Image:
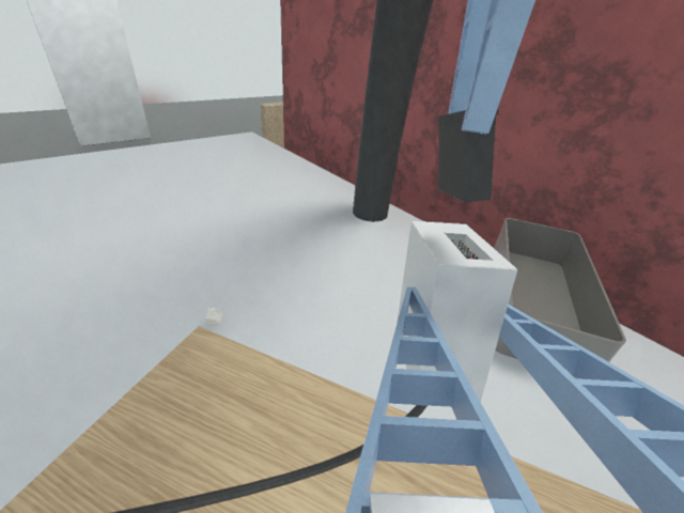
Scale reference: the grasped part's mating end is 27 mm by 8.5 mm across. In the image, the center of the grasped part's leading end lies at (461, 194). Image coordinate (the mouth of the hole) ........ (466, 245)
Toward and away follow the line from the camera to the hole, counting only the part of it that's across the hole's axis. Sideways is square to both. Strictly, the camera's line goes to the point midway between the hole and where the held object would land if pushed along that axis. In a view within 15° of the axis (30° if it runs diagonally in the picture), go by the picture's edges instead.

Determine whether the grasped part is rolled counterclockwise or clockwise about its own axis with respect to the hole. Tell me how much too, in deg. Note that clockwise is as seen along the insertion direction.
1 degree counterclockwise

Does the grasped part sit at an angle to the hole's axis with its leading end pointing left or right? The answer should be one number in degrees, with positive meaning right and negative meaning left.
9

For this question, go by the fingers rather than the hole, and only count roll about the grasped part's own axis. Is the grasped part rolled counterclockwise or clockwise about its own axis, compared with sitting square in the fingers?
Counterclockwise

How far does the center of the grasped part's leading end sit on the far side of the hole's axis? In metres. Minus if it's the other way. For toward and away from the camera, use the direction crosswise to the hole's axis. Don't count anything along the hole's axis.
-0.0022

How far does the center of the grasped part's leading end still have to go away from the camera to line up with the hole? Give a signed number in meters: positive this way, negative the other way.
0.0022

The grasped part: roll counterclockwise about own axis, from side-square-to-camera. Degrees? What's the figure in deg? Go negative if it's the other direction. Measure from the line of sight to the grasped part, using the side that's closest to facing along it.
19
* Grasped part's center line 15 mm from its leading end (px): (463, 148)
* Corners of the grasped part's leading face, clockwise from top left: (438, 190), (460, 188), (491, 200), (463, 202)
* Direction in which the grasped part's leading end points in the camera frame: [0.08, 0.94, 0.32]
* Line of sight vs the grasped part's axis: 80 degrees
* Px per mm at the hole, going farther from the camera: 0.8
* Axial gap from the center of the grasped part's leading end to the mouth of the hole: 0.0182 m
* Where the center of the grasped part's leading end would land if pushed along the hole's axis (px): (452, 244)
